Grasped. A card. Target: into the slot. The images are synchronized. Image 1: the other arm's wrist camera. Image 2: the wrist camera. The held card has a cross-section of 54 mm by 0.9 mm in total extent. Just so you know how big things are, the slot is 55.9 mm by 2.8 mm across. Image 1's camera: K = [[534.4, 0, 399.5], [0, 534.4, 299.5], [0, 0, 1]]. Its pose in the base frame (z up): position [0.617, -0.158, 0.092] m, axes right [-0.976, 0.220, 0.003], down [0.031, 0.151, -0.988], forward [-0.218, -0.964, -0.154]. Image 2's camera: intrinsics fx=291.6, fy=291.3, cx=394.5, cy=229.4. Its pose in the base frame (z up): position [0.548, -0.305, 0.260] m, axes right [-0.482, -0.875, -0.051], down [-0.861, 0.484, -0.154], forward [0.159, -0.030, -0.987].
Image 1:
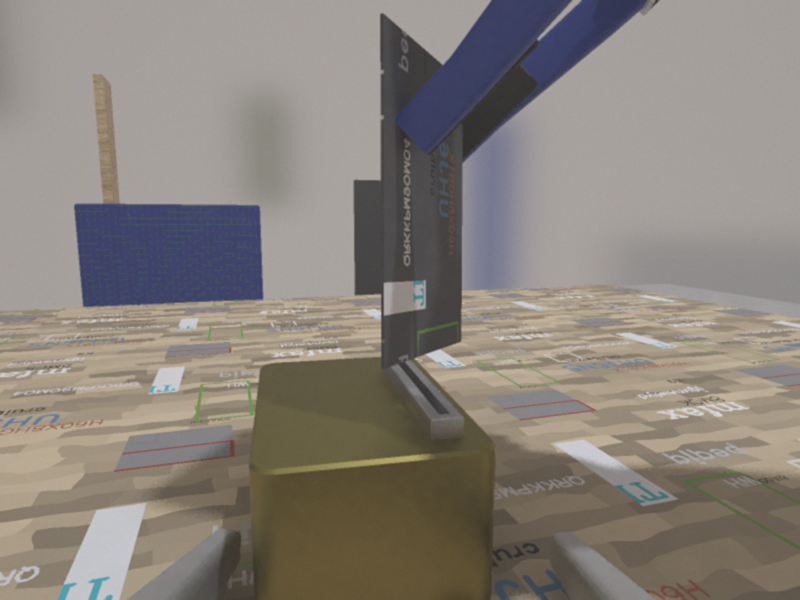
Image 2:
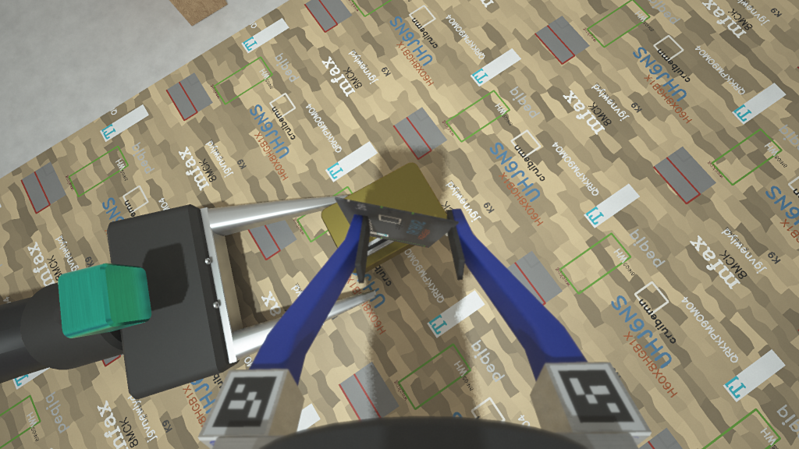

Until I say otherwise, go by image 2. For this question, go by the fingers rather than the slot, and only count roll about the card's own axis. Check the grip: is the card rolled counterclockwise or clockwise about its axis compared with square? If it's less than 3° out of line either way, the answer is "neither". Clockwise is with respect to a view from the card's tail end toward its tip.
clockwise
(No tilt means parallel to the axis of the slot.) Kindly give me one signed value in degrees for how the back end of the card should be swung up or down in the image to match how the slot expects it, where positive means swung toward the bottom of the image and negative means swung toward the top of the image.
+2°
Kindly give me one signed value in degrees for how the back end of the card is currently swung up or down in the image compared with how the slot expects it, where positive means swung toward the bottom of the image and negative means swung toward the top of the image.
-2°
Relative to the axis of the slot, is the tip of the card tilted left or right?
left
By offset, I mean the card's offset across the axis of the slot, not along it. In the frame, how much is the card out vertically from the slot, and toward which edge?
2.7 mm, toward the bottom edge
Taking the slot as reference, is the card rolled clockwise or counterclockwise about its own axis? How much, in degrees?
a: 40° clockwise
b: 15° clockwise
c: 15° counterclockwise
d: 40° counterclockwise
a
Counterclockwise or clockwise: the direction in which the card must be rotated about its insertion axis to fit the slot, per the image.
counterclockwise
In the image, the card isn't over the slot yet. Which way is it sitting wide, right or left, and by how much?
Right, 2.7 mm
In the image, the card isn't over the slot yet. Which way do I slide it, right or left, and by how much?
Left, 2.7 mm
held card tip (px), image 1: [427, 353]
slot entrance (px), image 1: [415, 380]
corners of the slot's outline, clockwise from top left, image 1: [391, 356], [399, 355], [450, 413], [439, 414]
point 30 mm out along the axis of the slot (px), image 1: [416, 278]
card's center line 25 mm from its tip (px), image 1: [427, 268]
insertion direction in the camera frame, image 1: [0.00, 0.99, 0.15]
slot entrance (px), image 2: [388, 237]
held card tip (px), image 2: [391, 239]
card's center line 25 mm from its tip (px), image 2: [392, 234]
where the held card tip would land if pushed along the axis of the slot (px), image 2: [392, 241]
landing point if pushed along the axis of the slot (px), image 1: [427, 378]
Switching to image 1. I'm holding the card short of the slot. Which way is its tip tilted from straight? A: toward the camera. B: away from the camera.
A
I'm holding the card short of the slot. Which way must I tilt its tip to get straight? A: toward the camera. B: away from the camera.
B
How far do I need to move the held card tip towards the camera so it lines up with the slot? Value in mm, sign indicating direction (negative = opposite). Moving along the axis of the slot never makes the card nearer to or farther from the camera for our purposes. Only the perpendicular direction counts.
2.0
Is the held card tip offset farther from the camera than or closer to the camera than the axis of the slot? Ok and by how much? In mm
2.0 mm farther
